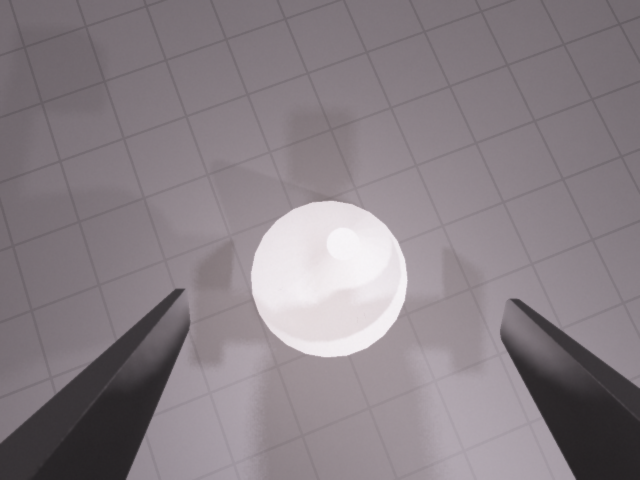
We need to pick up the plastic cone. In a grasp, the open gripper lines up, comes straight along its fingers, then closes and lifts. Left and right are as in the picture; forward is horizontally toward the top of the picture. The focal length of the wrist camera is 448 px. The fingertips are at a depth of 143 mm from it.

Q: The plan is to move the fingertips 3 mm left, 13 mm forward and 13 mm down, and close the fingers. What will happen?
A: It's held firmly, and lifts cleanly.

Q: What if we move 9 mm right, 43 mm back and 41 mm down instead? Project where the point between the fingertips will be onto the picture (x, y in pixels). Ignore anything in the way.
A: (361, 420)

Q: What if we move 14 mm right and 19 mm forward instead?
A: (388, 253)

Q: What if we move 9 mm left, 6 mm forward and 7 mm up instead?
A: (317, 292)

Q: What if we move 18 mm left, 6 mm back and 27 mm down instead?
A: (294, 328)
